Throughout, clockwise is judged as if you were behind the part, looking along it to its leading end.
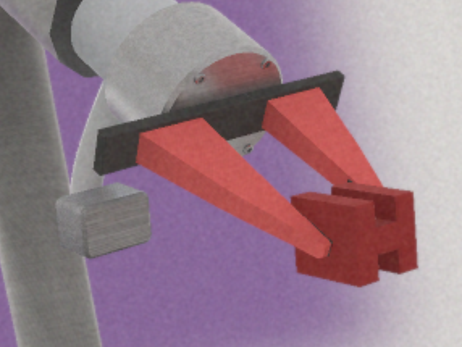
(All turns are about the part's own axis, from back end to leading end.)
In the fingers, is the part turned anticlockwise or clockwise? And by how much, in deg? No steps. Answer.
Anticlockwise, 4°
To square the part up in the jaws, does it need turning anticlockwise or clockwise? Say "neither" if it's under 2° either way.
Clockwise
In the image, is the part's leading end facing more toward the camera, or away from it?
Toward
